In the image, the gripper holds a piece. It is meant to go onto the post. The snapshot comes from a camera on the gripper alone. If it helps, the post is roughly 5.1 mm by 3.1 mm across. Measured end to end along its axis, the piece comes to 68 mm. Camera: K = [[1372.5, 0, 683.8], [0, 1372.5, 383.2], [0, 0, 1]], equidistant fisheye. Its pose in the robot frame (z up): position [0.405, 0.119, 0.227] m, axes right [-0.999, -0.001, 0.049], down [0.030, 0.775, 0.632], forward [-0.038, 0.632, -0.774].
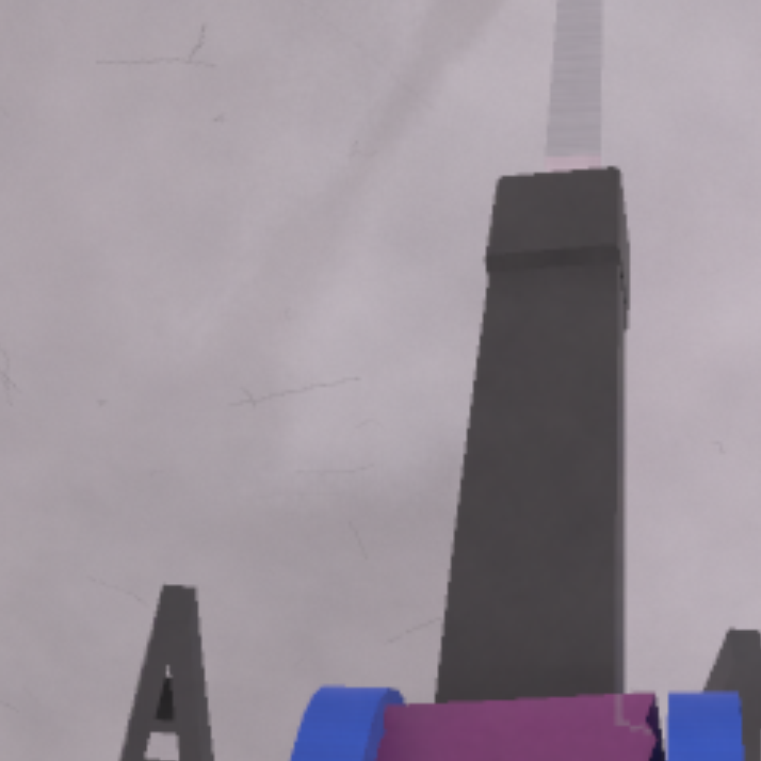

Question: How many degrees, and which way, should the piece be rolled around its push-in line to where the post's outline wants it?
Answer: 4° clockwise.

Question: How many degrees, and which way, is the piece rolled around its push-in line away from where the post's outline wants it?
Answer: 4° counterclockwise.

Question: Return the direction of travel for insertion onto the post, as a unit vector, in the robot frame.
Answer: [0.00, 0.00, -1.00]

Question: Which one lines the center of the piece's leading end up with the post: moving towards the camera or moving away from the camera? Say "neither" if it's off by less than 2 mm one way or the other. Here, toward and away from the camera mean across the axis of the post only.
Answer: neither

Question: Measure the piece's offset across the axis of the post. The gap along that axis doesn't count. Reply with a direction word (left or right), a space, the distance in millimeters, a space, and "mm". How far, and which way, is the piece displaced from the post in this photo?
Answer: left 0.7 mm

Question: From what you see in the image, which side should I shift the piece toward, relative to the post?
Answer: The right

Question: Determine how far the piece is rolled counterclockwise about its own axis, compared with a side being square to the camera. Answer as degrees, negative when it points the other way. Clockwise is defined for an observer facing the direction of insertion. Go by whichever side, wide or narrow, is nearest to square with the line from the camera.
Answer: 11

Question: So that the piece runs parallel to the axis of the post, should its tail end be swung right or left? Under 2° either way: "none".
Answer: none

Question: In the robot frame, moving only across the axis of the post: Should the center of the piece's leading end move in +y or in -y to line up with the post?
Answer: +y

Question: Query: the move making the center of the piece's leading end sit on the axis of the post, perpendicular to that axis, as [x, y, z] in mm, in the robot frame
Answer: [-0.6, 1.4, 0.0]

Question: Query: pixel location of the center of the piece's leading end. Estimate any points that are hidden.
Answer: (563, 211)

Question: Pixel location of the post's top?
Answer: (574, 170)

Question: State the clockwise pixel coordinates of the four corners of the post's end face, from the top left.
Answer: (545, 156), (601, 154), (602, 183), (546, 185)

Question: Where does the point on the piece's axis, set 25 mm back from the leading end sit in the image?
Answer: (550, 405)

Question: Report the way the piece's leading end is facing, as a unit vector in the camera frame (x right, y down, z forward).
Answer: [-0.03, -0.64, 0.76]

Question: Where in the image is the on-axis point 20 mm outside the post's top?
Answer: (569, 298)

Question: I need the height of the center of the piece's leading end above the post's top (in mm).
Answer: 9.3

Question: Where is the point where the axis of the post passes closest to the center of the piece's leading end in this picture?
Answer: (572, 225)

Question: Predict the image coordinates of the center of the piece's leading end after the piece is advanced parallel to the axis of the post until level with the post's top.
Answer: (566, 157)
